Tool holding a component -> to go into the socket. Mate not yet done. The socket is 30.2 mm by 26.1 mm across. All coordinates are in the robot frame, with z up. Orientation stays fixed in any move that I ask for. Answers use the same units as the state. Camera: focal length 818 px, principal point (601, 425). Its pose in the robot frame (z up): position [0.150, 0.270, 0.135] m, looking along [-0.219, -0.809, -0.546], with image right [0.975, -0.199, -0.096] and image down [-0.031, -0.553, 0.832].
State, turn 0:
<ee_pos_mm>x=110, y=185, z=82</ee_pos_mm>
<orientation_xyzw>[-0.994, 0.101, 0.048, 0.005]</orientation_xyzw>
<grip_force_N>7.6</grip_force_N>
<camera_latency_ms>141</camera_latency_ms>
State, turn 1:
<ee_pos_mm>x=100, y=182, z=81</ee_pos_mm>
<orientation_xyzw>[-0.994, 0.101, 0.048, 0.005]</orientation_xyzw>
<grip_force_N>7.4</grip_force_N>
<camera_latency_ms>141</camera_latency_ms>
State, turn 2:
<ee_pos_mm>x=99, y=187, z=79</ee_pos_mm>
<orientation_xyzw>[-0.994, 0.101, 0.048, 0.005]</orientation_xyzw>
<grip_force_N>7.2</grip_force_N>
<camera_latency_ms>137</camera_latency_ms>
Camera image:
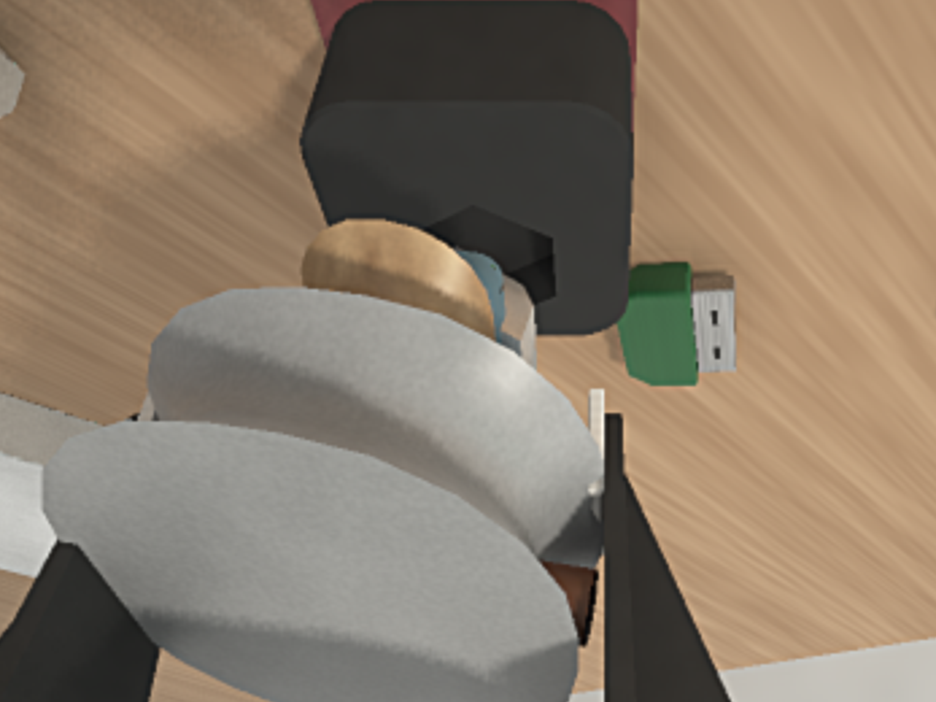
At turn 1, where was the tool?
x=100, y=182, z=81
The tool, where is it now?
x=99, y=187, z=79
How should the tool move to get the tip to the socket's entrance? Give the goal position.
x=94, y=174, z=57
